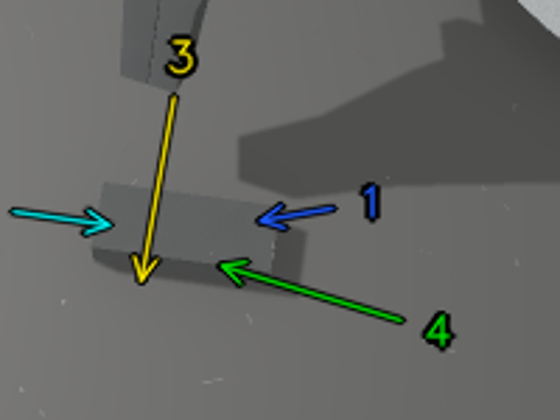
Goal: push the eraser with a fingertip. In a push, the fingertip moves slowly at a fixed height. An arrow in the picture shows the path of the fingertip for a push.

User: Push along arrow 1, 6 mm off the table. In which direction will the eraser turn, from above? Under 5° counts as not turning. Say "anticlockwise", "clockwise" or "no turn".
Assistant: no turn
